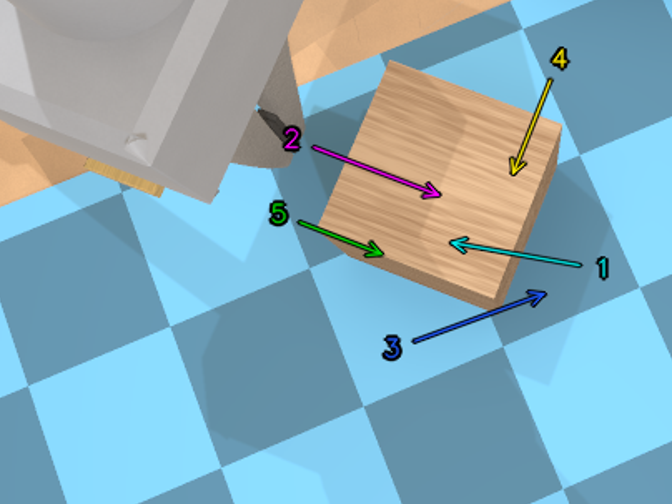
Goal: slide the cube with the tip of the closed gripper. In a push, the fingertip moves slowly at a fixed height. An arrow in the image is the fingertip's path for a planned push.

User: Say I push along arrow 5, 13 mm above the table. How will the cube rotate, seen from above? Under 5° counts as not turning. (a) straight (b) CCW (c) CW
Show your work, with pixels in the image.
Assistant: The push goes from [299, 222] to [381, 253].
In the image, it goes mostly right.
The center of mass is at [447, 195]. Projected to the push's height, it's at [451, 205].
The push's line passes below the center of mass.
Pushing right, below the center of mass, turns it counterclockwise.
Answer: b
